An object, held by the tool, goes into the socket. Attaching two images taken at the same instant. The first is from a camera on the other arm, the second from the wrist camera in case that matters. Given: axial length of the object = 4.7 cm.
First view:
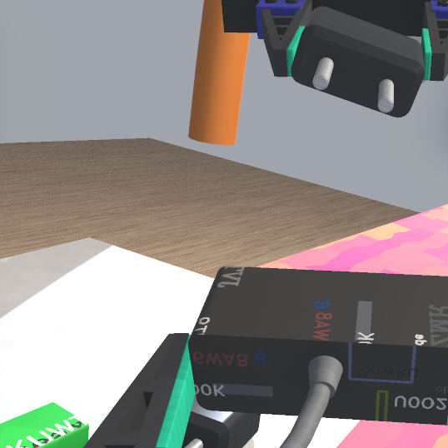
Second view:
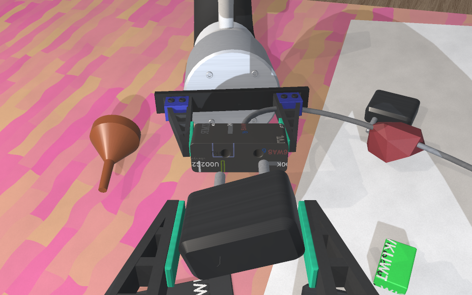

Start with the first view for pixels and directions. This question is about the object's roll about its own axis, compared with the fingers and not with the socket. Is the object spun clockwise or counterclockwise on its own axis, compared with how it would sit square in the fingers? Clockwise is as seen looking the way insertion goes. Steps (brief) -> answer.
Across its tip, its midline runs from x=313, y=80 to x=392, y=108
Square in the fingers, that would run from x=311, y=93 to x=395, y=95
So it's rolled about 18° counterclockwise
Answer: counterclockwise

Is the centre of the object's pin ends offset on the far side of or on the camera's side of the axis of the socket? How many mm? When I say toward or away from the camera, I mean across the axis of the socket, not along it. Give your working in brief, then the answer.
The first view: tip at x=353, y=94, socket at x=335, y=296
The second view: tip at x=241, y=169, socket at x=241, y=153
Let g be the gap along the axis, d the offset away from the first view's camera, and s the offset to the right in the first view
s ≈ -3.5 mm
In the first view it looks 55.4 mm out along the axis: 0.6 g - 0.8 d - 0.02 s = 55.4
In the second view it looks 6.6 mm out along the axis: 0.54 g + 0.83 d + 0.11 s = 6.6
Solving: g = 55.4 mm, d = -27.6 mm
Answer: 27.6 mm to the camera's side

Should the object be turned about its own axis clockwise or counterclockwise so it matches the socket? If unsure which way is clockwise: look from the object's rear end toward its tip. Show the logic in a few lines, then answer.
Across its tip, its midline runs from x=313, y=80 to x=392, y=108
Matched to the socket, that would run from x=311, y=93 to x=395, y=95
So it's rolled about 18° counterclockwise
Answer: clockwise

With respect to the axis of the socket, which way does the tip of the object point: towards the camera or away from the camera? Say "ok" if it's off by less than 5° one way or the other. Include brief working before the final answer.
Tip at x=353, y=94
30 mm back along its center line: x=358, y=62
If it were straight, that would be at x=358, y=62
The difference has a component of 0.0 px away from the camera
At about 3.18 px/mm, that's 0.0 / 3.18 = 0.0 mm
Its rear end leans asin(0.0 / 30) = 0° that way
Answer: ok
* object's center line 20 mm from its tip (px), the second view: x=241, y=200
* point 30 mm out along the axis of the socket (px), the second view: x=242, y=185
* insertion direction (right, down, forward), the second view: [0.01, -0.52, 0.85]
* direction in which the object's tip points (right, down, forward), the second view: [0.01, -0.52, 0.85]
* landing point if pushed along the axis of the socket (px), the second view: x=241, y=110
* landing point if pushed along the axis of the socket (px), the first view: x=336, y=185
